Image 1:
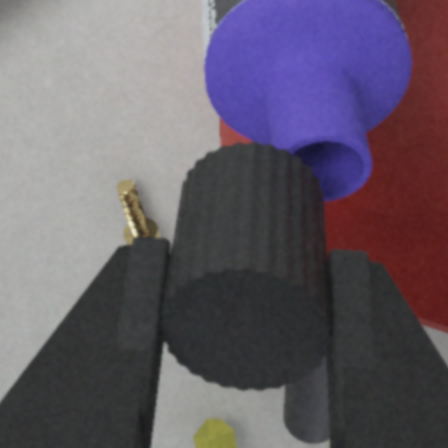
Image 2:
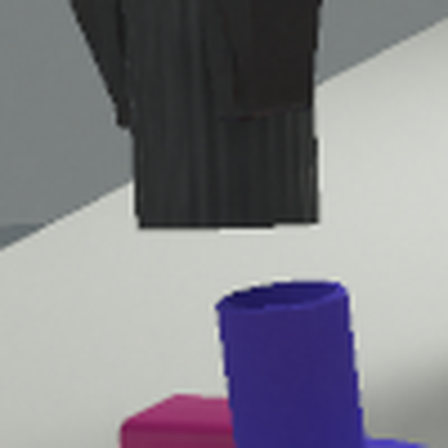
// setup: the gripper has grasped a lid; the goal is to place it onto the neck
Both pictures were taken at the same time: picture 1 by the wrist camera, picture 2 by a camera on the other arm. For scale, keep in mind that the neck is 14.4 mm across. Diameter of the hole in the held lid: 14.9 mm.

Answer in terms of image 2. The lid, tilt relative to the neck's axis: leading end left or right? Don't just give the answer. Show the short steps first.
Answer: Leading end at (228, 227)
10 mm back along its center line: (224, 135)
If it were straight, that would be at (216, 137)
The difference has a component of 7.6 px right
At about 9.1 px/mm, that's 7.6 / 9.1 = 0.8 mm
Its rear end leans asin(0.8 / 10) = 5° that way, so its leading end points left
Final answer: Left
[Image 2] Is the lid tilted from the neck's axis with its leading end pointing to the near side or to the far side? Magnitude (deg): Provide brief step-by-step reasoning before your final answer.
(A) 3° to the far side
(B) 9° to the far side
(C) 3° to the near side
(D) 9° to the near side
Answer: If it were straight, the lid would be seen about 80° from end-on
It's seen about 89° from end-on
Its rear end leans 89 - 80 = 9° to the far side, so its leading end points to the near side
Final answer: D
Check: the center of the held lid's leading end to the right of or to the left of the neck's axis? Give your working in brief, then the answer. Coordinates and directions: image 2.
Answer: Leading end at (228, 227), neck at (281, 295)
Gap along the axis ≈ 6.2 mm
Pushed straight on, it lands at (236, 282)
Its miss has a component of 43.4 px left
Scale that way ≈ 9.09 px/mm
Offset = 43.4 / 9.09 = 4.8 mm
Final answer: Left
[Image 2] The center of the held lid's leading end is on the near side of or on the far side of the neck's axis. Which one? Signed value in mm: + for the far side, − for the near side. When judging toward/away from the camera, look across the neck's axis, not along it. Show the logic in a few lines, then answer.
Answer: Image 2: leading end at (228, 227), neck at (281, 295)
Image 1: leading end at (251, 200), neck at (323, 169)
Let g be the gap along the axis, d the offset away from image 2's camera, and s the offset to the right in image 2
s ≈ -4.8 mm
In image 2 it looks 8.1 mm out along the axis: 0.98 g + 0.2 d = 8.1
In image 1 it looks -10.7 mm across the axis (right is positive): -0.78 d + 0.63 s = -10.7
Solving: g = 6.3 mm, d = 9.8 mm
Final answer: 9.8
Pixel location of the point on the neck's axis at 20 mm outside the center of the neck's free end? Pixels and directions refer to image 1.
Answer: (341, 279)
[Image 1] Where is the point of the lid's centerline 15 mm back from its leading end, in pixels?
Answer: (247, 274)
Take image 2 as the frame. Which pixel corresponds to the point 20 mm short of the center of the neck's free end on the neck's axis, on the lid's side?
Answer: (257, 108)
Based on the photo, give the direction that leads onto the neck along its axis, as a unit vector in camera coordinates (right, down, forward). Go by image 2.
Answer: [0.11, 0.94, 0.33]
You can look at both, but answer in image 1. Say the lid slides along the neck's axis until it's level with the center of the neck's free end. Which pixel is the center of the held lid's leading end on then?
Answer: (249, 168)
